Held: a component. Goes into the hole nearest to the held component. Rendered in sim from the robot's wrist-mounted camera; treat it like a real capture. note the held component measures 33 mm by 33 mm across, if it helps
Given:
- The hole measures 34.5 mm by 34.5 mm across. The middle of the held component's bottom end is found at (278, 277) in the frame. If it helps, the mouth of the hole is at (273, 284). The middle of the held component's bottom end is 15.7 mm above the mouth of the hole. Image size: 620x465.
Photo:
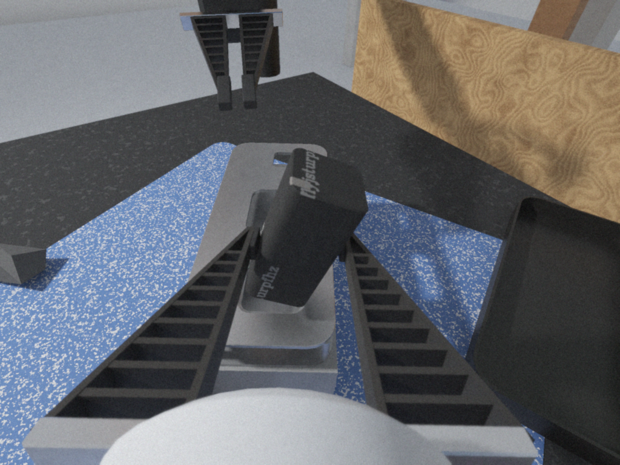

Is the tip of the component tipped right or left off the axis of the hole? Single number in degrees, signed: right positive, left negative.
-20
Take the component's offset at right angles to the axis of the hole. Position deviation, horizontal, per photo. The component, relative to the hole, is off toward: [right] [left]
Right
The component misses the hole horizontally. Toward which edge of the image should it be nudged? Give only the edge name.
left
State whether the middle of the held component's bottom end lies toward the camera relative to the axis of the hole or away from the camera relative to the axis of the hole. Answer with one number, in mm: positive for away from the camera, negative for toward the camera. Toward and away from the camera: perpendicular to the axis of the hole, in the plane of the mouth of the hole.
-7.0
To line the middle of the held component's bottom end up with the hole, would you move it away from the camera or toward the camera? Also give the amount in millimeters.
Away, 7.0 mm
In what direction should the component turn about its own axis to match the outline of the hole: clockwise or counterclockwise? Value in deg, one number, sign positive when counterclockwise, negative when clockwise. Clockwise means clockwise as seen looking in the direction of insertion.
0
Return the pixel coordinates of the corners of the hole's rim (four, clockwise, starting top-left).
(248, 261), (303, 263), (301, 310), (239, 309)
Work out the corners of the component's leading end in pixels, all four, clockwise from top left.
(253, 248), (305, 262), (304, 308), (245, 295)
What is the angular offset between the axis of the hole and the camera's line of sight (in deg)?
37°
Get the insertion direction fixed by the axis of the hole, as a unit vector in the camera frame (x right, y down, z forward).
[-0.02, 0.71, 0.70]
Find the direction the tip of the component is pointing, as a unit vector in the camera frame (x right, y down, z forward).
[-0.36, 0.67, 0.64]
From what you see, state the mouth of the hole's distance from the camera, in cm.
19.8 cm
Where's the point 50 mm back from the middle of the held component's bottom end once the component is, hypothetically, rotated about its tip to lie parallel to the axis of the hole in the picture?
(273, 207)
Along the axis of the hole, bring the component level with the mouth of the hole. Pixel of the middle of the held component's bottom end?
(279, 294)
